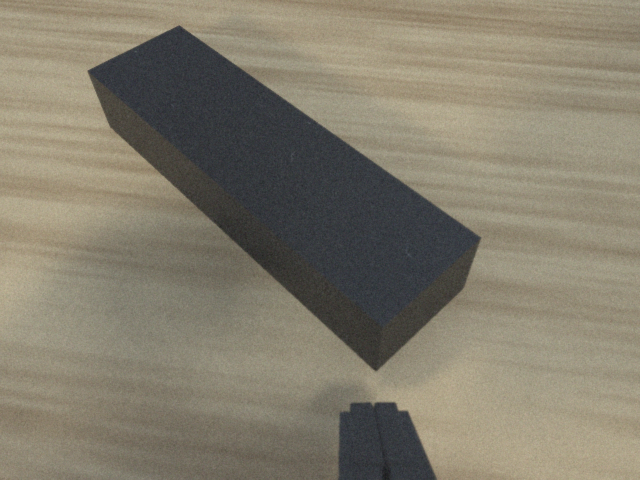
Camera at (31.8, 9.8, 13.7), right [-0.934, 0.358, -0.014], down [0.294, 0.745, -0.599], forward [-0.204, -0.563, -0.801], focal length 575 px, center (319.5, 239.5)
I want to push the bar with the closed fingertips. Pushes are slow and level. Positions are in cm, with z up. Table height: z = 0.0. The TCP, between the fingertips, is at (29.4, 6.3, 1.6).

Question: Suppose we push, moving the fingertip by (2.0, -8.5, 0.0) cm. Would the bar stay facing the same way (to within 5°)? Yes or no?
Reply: Yes

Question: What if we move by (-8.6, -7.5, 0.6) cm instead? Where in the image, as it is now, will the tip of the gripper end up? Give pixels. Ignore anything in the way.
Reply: (529, 92)
